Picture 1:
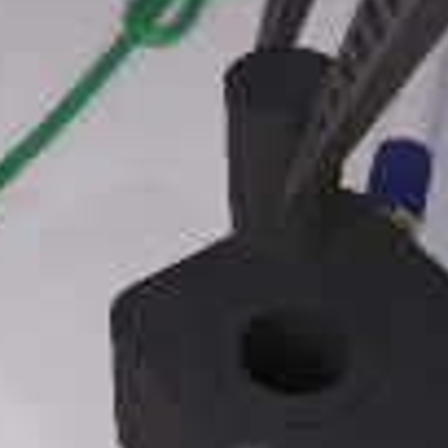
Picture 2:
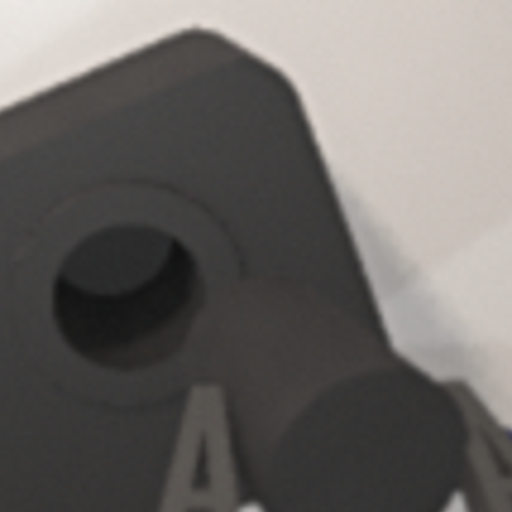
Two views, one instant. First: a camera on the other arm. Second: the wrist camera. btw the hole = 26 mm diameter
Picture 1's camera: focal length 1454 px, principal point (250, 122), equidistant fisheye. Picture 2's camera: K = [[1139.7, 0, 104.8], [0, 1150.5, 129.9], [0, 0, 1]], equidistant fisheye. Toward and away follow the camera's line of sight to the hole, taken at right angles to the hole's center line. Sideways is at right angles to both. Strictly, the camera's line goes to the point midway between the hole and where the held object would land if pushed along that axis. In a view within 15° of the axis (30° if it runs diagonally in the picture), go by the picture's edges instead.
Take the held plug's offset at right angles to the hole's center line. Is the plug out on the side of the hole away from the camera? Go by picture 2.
Yes
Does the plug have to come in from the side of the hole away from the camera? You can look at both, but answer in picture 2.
Yes
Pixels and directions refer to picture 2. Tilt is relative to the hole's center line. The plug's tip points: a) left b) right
a
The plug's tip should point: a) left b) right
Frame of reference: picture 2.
b
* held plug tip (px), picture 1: (282, 227)
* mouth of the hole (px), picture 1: (293, 351)
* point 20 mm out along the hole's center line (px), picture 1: (299, 294)
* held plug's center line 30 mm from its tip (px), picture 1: (286, 118)
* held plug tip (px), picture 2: (259, 350)
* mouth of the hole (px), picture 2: (129, 298)
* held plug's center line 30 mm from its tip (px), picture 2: (338, 437)
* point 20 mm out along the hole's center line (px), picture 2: (142, 343)
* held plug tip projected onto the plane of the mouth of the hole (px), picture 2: (230, 298)
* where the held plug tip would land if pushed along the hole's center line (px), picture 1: (277, 295)
